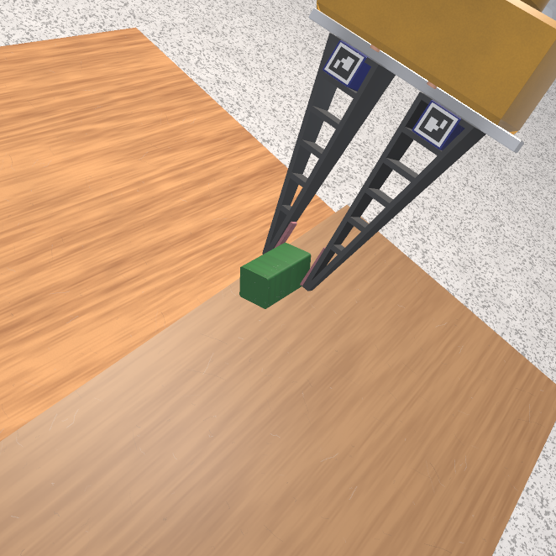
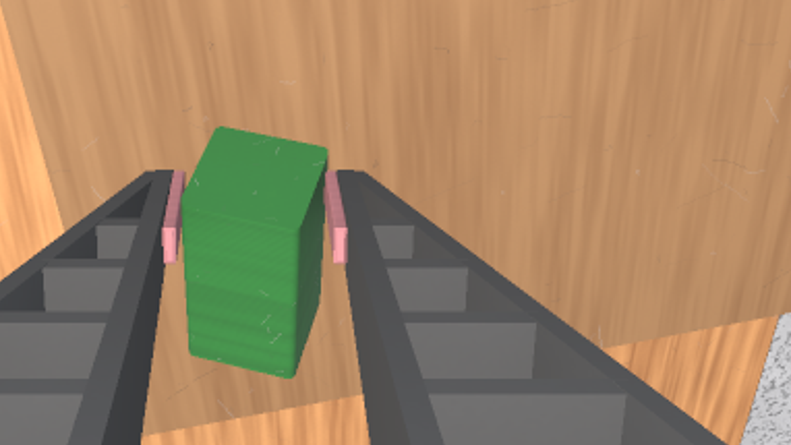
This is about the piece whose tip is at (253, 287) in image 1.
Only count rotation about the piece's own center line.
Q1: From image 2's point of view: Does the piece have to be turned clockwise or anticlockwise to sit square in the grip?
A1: anticlockwise
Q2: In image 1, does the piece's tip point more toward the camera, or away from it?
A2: toward
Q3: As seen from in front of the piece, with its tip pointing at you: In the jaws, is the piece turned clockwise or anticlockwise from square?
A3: anticlockwise
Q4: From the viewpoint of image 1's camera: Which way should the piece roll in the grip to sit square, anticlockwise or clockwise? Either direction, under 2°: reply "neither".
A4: clockwise
